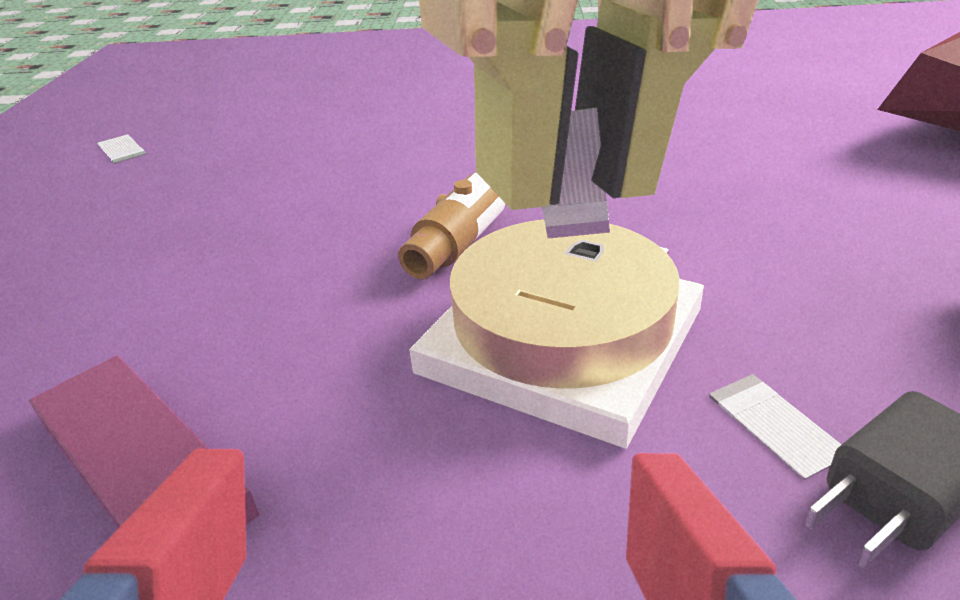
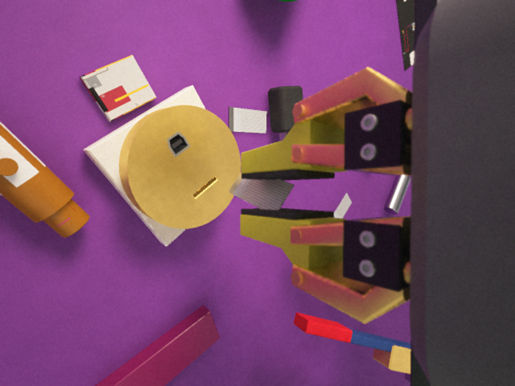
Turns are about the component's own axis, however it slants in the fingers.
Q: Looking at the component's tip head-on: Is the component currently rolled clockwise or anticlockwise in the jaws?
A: Anticlockwise

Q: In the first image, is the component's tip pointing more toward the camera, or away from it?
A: Away

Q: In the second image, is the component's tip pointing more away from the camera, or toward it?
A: Away

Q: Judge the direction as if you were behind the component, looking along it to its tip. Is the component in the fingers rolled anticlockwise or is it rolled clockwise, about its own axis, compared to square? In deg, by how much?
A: 27.6° clockwise
